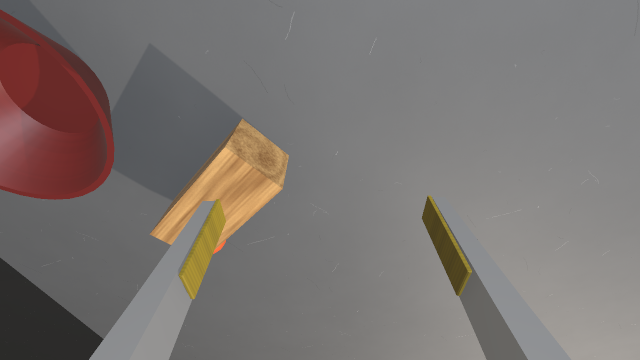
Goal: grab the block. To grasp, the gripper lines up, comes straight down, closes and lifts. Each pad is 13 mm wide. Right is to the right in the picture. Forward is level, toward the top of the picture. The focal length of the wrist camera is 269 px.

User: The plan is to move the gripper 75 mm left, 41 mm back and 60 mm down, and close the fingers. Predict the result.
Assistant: It's held firmly, and lifts cleanly.

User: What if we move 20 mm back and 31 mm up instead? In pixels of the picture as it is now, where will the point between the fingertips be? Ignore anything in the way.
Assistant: (323, 297)

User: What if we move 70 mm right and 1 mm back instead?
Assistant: (478, 210)

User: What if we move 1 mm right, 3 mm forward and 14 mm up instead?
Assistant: (325, 225)

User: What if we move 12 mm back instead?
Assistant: (323, 227)
